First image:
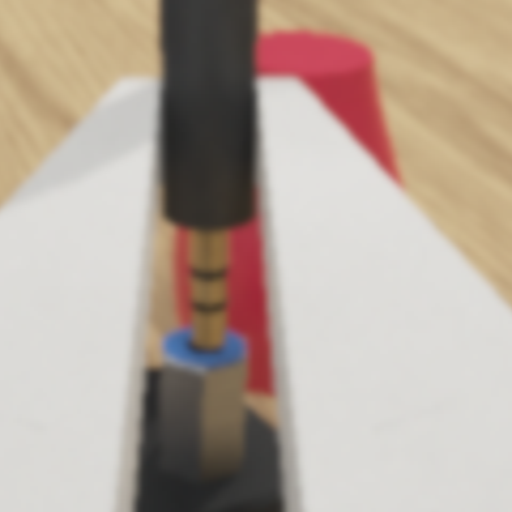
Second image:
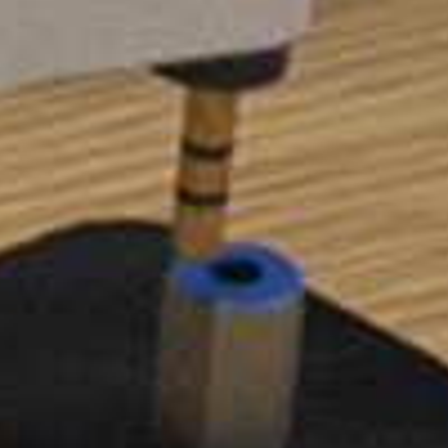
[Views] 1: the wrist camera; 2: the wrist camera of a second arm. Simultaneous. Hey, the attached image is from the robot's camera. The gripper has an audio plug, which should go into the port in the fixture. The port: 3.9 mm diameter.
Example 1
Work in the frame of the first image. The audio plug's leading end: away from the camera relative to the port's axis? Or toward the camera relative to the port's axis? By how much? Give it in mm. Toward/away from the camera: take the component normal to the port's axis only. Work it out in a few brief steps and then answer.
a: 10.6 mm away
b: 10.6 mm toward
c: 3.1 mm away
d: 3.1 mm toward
The first image: bottom at (209, 343), port at (204, 346)
The second image: bottom at (194, 253), port at (235, 272)
Let g be the gap along the axis, d the offset away from the first image's camera, and s the offset to the right in the first image
s ≈ 0.5 mm
In the first image it looks 0.2 mm out along the axis: 0.88 g + 0.48 d = 0.2
In the second image it looks -2.8 mm across the axis (right is positive): 0.96 d + 0.28 s = -2.8
Solving: g = 1.9 mm, d = -3.1 mm
Final answer: d

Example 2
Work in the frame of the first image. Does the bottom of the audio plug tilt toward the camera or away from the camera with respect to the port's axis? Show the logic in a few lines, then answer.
If it were straight, the audio plug would be seen about 61° from end-on
It's seen about 63° from end-on
Its upper end leans 63 - 61 = 2° away from the camera, so its bottom points toward the camera
Final answer: Toward

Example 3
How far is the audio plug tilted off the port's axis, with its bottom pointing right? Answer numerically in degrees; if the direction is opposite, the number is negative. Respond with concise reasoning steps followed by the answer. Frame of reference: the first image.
Bottom at (209, 343)
30 mm back along its center line: (209, 53)
If it were straight, that would be at (220, 56)
The difference has a component of 11.9 px left
At about 10.86 px/mm, that's 11.9 / 10.86 = 1.1 mm
Its upper end leans asin(1.1 / 30) = 2° that way, so its bottom points right
Final answer: 2
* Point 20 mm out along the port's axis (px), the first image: (211, 164)
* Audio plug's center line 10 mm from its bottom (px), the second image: (209, 117)
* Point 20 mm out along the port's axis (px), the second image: (261, 3)
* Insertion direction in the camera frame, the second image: [0.03, 0.84, 0.55]
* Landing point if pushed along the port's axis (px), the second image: (192, 278)
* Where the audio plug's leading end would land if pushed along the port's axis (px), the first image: (208, 360)
